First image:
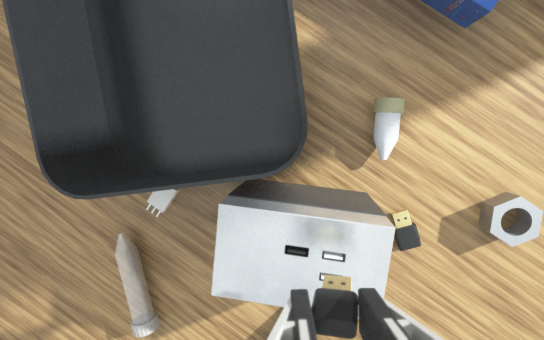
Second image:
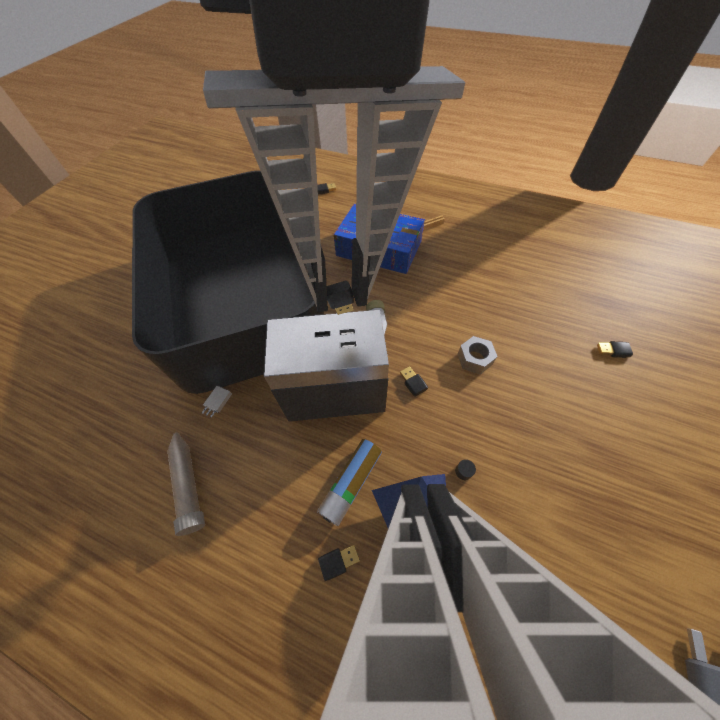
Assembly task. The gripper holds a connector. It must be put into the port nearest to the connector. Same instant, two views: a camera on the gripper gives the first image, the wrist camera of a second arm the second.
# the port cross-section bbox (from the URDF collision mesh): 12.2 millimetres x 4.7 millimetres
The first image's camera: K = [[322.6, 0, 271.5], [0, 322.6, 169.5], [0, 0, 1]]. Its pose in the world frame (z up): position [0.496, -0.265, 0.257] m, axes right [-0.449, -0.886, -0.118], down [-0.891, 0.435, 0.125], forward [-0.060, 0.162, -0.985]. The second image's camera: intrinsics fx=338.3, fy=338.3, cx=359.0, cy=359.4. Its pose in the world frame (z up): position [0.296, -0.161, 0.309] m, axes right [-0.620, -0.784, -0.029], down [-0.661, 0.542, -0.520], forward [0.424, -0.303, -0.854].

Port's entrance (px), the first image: [333, 256]
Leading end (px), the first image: [337, 279]
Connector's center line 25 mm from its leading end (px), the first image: [333, 319]
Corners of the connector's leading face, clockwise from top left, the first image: [324, 274], [351, 276], [351, 285], [324, 282]
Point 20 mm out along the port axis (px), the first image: [336, 273]
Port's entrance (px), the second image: [347, 331]
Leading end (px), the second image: [344, 310]
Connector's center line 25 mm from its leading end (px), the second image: [338, 291]
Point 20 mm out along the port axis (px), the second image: [345, 315]
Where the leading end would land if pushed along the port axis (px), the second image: [347, 331]
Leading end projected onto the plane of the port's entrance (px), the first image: [333, 256]
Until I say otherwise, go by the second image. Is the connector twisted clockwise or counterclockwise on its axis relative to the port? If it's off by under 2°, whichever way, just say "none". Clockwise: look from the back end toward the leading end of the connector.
Counterclockwise
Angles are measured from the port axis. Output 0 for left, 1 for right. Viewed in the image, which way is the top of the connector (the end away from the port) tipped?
0
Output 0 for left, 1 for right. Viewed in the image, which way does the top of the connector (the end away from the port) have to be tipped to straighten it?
1
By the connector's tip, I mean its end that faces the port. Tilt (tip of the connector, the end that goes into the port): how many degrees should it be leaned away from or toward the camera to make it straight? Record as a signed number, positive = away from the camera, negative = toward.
-10°
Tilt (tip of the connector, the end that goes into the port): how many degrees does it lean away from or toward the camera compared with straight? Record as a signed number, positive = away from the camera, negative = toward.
10°
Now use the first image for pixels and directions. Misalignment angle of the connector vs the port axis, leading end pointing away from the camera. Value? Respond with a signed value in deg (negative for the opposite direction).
-7
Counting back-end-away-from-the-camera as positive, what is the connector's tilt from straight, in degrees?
7 degrees
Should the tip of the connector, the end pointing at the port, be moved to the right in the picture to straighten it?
No
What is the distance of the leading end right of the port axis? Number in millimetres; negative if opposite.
0.0
